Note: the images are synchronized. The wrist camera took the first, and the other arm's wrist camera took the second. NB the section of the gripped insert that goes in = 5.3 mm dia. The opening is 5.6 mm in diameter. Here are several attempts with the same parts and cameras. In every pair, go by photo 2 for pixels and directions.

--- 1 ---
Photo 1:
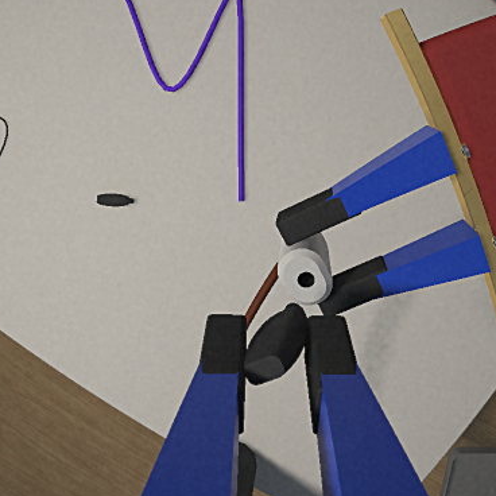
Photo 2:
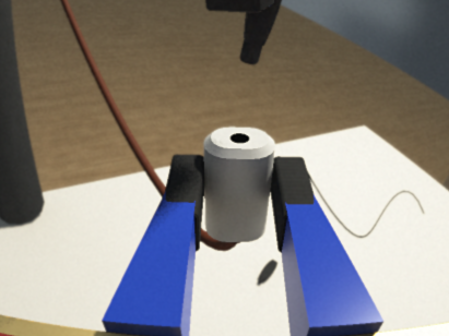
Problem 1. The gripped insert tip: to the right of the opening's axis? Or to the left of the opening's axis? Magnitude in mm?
1 mm right
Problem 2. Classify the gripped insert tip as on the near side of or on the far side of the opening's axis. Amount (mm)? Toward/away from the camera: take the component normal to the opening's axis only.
3 mm to the far side
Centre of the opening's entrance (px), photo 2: [239, 138]

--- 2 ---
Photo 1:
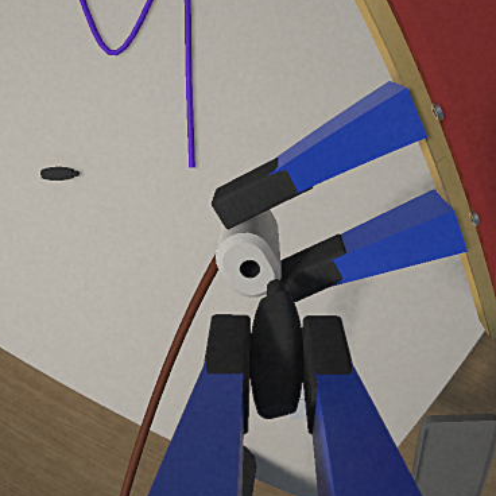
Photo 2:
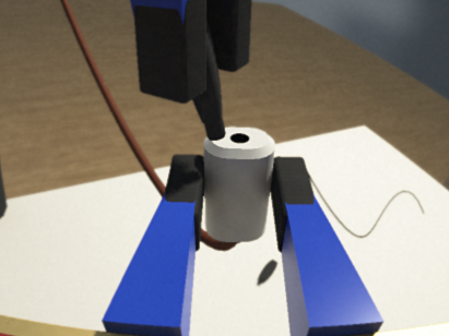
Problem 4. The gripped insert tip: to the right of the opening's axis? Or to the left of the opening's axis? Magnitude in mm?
6 mm left
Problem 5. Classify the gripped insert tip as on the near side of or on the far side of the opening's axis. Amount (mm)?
5 mm to the near side
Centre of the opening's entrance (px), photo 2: [239, 138]

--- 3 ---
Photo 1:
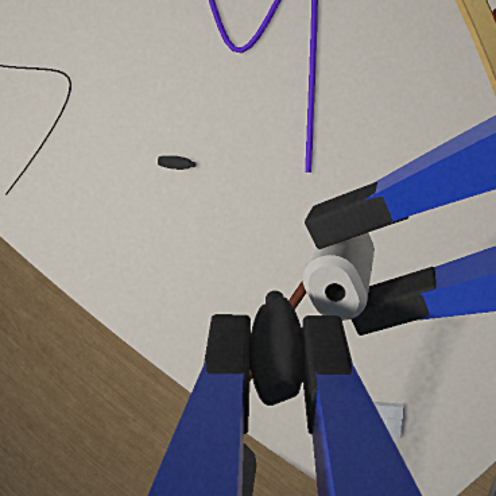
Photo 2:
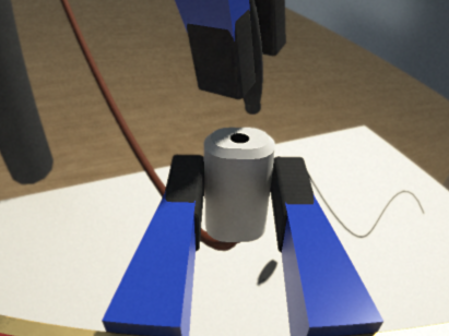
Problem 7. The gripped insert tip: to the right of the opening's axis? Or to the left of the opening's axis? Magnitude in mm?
4 mm right
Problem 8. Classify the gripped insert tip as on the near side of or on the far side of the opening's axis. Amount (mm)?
17 mm to the far side
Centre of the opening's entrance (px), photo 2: [239, 138]
